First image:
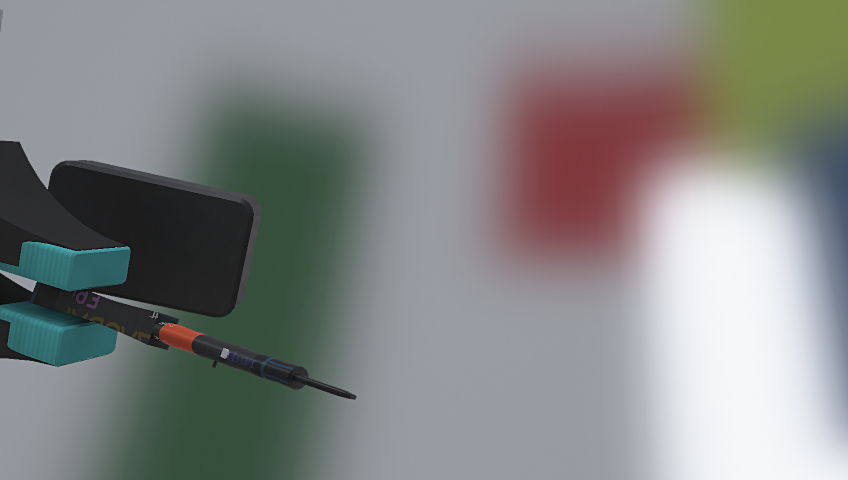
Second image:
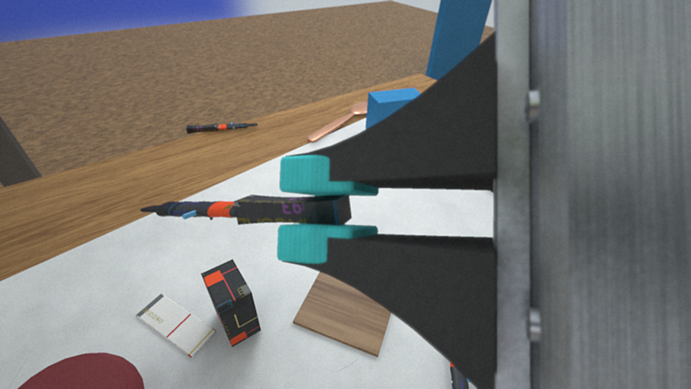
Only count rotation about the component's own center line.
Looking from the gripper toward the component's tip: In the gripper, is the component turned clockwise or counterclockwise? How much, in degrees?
18 degrees counterclockwise
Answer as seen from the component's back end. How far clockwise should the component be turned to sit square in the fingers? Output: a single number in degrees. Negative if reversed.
18
